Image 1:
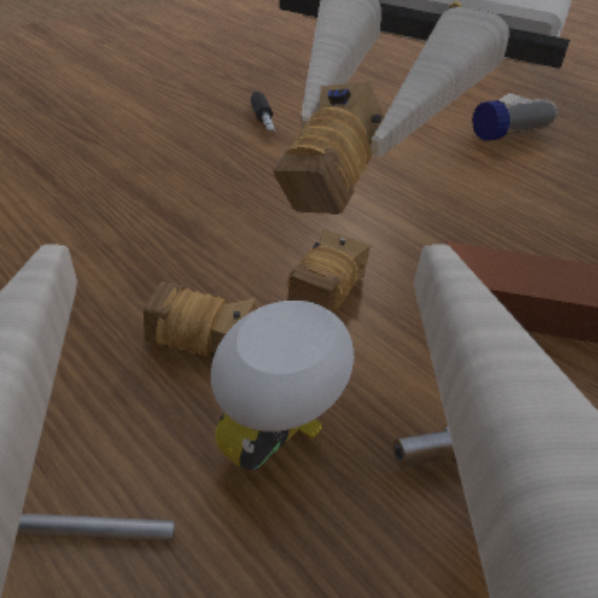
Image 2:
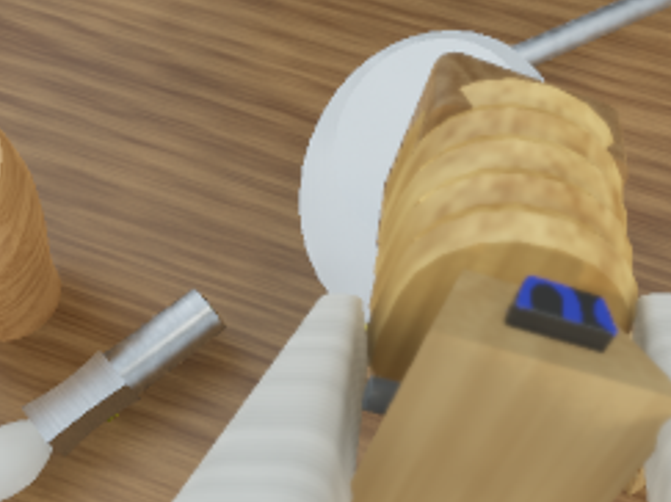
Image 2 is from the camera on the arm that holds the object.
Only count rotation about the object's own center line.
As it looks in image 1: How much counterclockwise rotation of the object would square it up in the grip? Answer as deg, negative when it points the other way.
-22
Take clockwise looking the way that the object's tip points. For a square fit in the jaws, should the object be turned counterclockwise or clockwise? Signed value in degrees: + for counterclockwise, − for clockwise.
+22
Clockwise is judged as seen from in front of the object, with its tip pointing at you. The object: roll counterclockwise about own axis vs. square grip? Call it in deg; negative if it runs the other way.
+22
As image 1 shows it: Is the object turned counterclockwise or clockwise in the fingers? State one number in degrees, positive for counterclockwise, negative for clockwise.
+22
